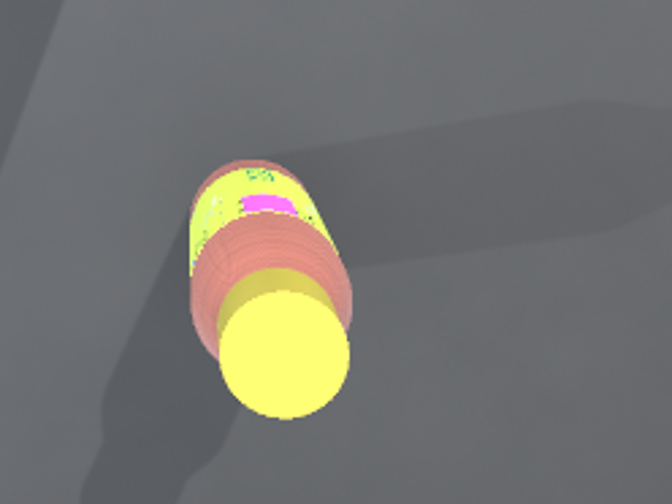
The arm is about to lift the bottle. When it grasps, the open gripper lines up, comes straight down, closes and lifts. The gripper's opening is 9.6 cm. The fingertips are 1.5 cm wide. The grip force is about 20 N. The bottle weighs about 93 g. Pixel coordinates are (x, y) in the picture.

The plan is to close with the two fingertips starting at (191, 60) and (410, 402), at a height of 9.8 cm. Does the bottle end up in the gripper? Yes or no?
No
